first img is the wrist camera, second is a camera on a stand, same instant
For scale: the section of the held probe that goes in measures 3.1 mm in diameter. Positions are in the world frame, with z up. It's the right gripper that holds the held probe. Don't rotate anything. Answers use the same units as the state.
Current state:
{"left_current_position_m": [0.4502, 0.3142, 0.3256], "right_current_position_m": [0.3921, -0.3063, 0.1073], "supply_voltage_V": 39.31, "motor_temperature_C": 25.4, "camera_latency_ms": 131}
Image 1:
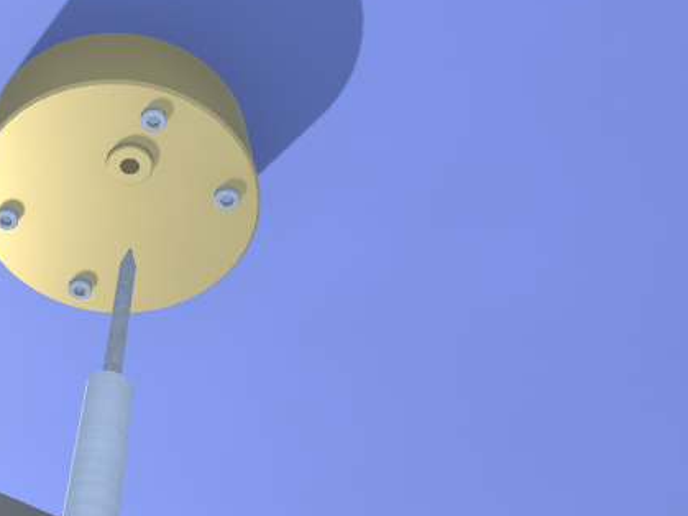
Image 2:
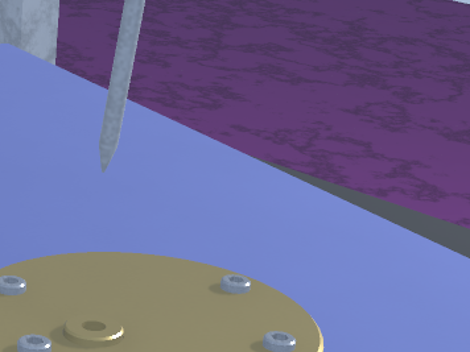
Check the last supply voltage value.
39.31 V
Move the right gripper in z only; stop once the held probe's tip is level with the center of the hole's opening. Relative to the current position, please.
[0.0000, 0.0000, -0.0280]
